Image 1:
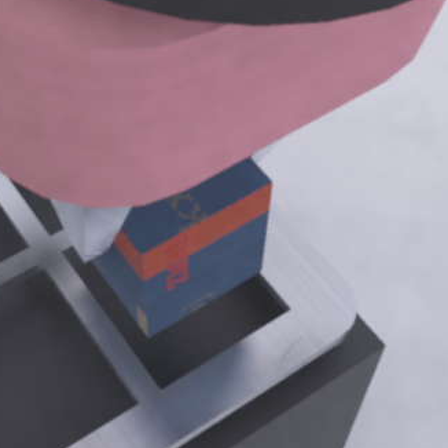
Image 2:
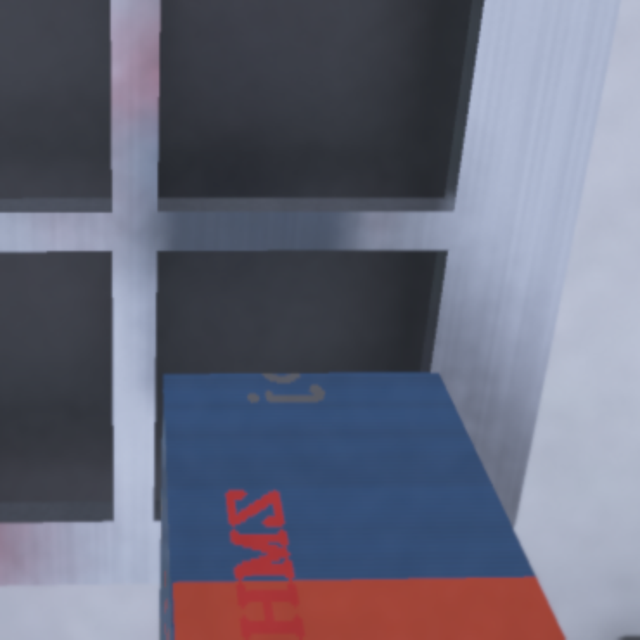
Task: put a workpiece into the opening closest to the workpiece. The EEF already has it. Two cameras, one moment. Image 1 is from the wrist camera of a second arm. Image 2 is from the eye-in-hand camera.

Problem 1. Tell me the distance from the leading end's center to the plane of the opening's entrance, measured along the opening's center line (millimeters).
17.6 mm

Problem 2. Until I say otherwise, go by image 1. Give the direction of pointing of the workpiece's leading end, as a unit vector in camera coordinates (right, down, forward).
[-0.01, 0.53, 0.85]

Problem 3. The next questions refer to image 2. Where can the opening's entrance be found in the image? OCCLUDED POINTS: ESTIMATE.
(291, 393)

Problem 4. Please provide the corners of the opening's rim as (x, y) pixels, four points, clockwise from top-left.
(156, 250), (448, 249), (409, 517), (153, 521)

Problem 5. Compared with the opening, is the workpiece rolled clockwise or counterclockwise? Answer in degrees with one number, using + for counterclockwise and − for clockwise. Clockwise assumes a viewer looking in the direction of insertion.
0

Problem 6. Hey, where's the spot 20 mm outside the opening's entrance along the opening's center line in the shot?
(323, 528)

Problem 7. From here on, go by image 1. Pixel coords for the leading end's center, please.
(158, 244)

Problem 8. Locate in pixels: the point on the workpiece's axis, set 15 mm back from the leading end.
(156, 203)

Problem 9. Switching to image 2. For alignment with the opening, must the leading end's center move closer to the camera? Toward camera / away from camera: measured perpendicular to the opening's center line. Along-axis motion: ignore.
no

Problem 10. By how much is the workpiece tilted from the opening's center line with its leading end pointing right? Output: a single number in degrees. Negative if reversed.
0

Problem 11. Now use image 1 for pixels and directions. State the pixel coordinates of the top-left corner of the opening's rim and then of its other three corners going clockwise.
(61, 251), (185, 184), (291, 309), (160, 390)

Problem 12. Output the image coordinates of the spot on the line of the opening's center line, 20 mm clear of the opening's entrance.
(172, 232)

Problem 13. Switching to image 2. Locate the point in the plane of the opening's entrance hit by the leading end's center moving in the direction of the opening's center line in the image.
(267, 390)

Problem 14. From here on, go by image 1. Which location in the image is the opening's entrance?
(174, 280)

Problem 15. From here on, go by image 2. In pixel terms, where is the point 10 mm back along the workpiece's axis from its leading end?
(307, 592)

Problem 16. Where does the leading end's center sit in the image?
(290, 505)

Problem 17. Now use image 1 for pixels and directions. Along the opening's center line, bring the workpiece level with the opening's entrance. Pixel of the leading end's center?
(161, 285)

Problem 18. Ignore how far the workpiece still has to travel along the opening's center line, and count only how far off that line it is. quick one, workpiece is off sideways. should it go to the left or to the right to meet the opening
to the right

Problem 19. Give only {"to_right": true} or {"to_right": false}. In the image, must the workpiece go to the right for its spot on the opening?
{"to_right": true}
